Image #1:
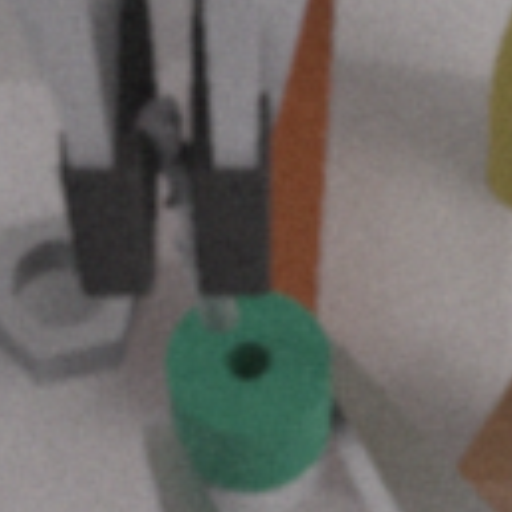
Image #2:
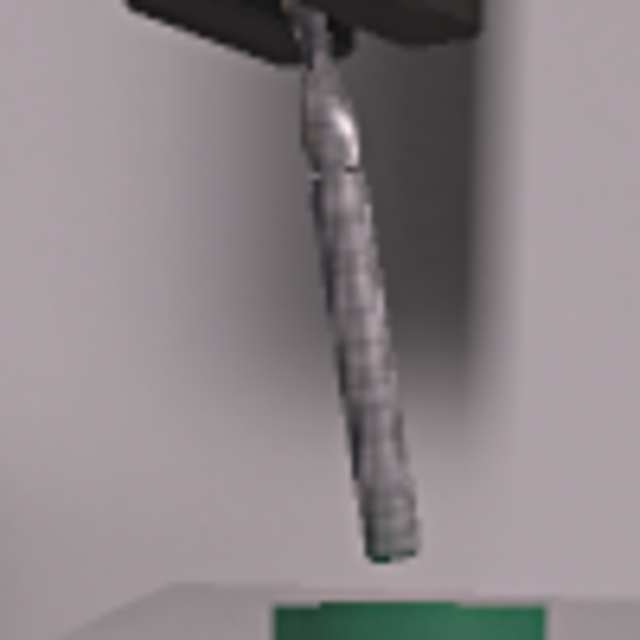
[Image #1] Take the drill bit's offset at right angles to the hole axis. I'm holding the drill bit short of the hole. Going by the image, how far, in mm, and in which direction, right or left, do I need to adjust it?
2.8 mm, right
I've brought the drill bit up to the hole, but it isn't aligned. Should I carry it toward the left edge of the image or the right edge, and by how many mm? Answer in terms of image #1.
The right edge, 2.8 mm
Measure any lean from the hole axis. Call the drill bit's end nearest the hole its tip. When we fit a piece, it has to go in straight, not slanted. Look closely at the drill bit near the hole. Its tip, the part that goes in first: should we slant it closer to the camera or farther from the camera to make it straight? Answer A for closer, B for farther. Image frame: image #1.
A
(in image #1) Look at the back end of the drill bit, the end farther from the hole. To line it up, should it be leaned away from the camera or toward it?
Away
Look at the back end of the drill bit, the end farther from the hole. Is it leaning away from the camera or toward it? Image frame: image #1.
Toward it
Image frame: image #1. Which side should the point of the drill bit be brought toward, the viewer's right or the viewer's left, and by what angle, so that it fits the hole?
The viewer's left, 4°
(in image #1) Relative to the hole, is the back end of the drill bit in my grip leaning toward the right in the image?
No
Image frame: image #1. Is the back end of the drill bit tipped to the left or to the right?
left
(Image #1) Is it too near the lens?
No
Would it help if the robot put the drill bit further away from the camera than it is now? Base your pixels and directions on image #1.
No
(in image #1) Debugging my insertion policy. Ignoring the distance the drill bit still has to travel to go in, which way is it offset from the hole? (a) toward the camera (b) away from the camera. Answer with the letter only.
b
